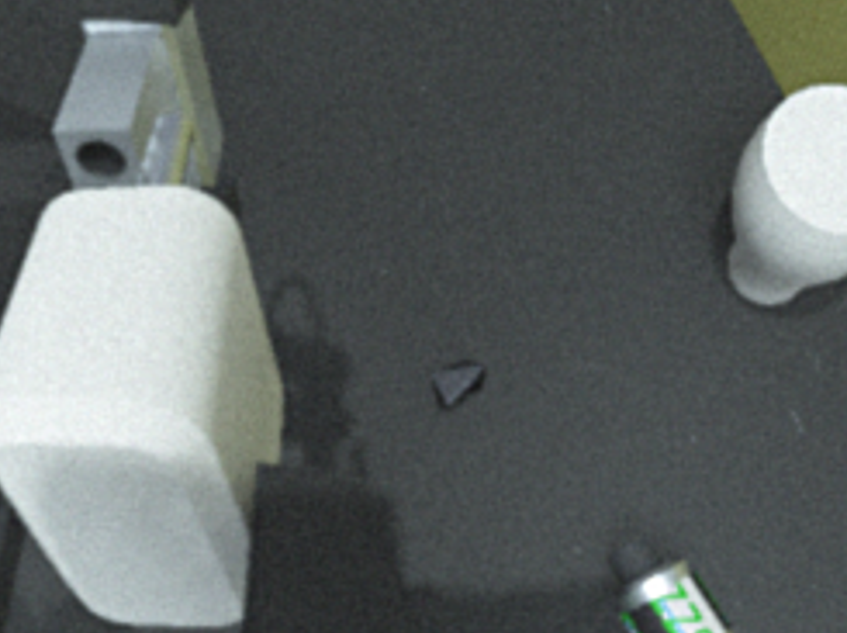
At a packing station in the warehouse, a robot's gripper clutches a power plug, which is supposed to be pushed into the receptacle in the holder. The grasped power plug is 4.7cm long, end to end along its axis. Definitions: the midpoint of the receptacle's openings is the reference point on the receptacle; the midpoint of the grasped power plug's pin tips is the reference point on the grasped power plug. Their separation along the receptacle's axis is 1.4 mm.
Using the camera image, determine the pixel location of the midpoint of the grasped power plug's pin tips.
(193, 193)

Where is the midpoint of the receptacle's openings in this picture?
(121, 215)

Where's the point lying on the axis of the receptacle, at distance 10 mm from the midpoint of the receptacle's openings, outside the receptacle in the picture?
(104, 278)

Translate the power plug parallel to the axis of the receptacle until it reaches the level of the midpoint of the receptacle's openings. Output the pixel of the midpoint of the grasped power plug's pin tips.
(194, 184)

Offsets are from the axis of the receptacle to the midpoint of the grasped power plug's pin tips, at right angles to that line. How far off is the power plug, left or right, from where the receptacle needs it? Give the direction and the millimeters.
8 mm right

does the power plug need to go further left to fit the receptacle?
yes

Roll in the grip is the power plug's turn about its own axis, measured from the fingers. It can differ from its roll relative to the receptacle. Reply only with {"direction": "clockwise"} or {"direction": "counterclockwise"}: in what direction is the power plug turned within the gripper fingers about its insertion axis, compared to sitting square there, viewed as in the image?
{"direction": "counterclockwise"}

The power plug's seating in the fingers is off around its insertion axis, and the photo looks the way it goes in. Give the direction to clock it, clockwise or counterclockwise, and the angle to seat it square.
clockwise, 8°

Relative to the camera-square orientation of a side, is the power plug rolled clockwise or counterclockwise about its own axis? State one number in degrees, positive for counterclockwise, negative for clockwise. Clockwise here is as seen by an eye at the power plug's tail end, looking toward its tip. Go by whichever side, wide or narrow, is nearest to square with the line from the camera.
21

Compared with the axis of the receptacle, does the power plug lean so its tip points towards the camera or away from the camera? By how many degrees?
Away, 7°

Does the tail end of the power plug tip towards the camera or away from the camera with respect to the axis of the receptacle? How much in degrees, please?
Towards, 7°

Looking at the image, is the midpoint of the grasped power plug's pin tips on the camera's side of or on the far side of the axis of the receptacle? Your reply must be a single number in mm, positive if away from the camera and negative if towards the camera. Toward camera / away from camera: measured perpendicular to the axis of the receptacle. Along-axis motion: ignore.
-9

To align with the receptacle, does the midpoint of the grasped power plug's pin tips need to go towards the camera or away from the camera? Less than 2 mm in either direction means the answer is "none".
Away
